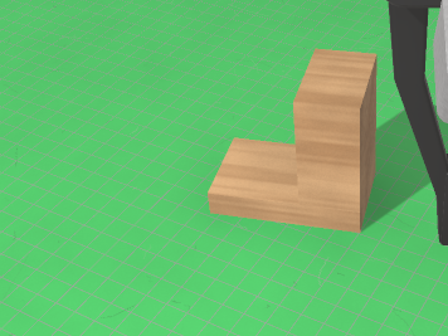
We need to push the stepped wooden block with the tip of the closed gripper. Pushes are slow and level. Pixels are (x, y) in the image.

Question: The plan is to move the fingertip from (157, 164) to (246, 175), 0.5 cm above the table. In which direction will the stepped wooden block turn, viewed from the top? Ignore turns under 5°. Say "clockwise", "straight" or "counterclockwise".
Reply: straight
